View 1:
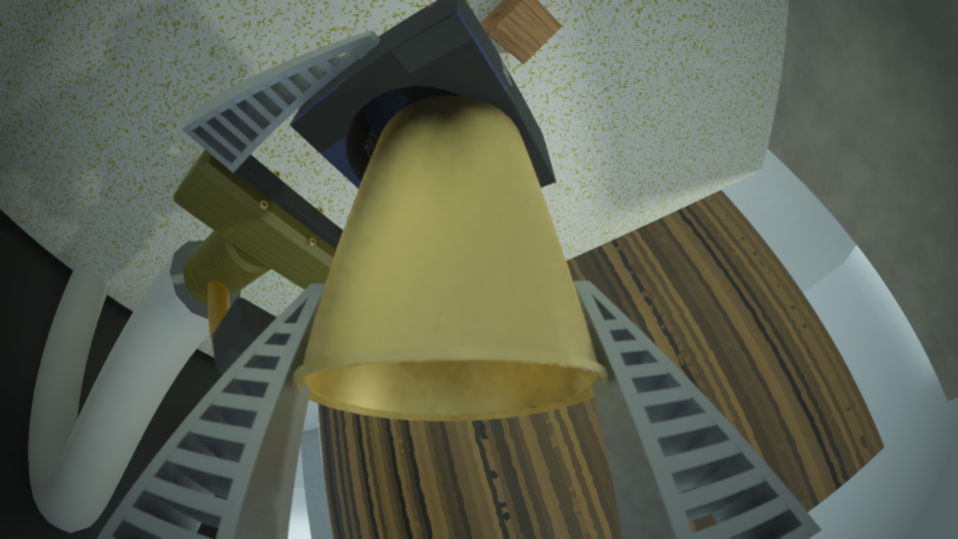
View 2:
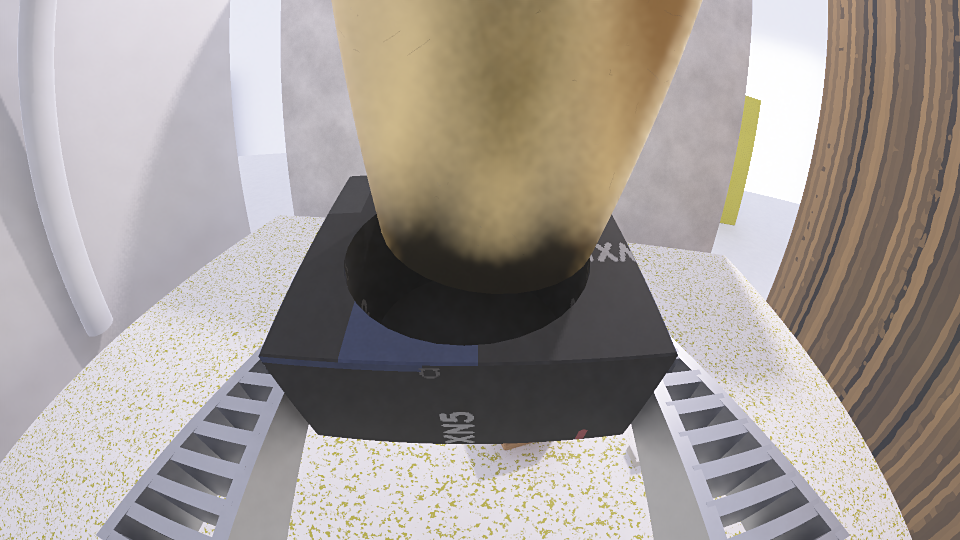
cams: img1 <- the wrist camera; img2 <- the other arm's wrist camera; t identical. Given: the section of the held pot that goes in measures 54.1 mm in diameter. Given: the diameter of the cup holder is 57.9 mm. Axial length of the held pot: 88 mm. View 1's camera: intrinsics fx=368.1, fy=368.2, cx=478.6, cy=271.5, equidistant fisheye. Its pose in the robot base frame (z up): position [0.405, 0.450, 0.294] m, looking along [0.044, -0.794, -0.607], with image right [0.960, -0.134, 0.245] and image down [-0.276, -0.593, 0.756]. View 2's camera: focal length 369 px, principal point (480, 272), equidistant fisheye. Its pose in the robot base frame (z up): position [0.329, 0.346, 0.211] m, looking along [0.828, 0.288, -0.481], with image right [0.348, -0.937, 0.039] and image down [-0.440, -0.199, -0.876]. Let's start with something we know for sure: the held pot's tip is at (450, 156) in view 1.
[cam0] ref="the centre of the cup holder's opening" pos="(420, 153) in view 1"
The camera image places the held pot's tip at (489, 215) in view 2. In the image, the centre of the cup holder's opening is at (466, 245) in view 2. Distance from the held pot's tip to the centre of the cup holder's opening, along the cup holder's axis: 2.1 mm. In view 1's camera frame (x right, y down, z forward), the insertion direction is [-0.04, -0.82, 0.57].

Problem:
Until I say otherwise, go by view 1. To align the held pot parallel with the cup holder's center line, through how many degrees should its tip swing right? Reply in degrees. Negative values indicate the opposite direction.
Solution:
+1
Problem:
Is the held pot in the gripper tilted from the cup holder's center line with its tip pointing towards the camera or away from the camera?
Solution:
towards
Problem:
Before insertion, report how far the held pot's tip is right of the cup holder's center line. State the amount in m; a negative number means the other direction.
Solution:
+0.011
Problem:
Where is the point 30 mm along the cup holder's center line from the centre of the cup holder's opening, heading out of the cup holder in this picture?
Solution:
(413, 210)
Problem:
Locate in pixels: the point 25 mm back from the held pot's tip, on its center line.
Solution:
(449, 206)
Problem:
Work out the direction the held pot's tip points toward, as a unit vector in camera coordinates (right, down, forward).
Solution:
[-0.04, -0.86, 0.50]
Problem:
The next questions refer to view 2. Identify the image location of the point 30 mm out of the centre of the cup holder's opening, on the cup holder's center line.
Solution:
(464, 121)
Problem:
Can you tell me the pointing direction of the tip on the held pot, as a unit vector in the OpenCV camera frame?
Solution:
[-0.07, 0.73, 0.68]
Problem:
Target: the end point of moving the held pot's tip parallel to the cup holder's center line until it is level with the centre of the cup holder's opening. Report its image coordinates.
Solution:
(489, 222)
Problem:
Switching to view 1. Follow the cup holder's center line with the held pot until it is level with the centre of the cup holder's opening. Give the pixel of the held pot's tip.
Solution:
(450, 152)
